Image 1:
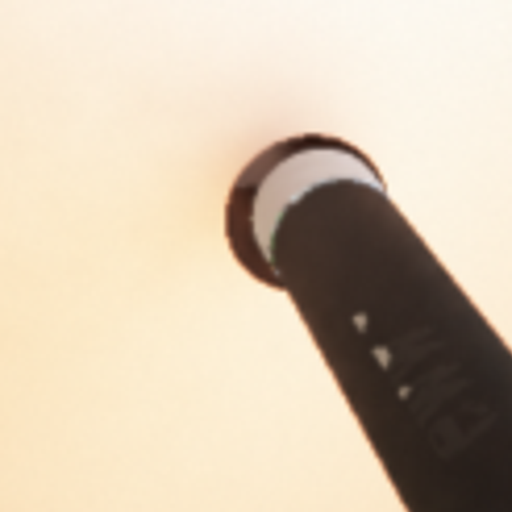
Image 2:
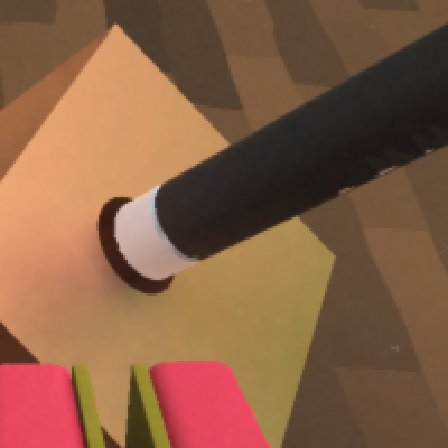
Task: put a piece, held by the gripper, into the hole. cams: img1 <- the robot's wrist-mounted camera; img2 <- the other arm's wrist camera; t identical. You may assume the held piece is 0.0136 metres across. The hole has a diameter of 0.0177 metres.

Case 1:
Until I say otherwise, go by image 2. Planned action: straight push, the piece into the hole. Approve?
Yes. It's lined up and straight, so guide it straight in.
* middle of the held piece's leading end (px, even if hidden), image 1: (315, 209)
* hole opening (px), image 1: (307, 215)
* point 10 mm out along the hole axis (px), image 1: (330, 249)
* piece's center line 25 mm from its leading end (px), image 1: (379, 305)
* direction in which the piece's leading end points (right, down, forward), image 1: [-0.23, -0.33, 0.92]
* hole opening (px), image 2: (137, 244)
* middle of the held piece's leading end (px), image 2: (141, 242)
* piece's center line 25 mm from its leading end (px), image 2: (257, 183)
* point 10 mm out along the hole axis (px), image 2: (180, 222)
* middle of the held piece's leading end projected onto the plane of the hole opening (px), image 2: (133, 247)
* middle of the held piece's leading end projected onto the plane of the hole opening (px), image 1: (311, 203)
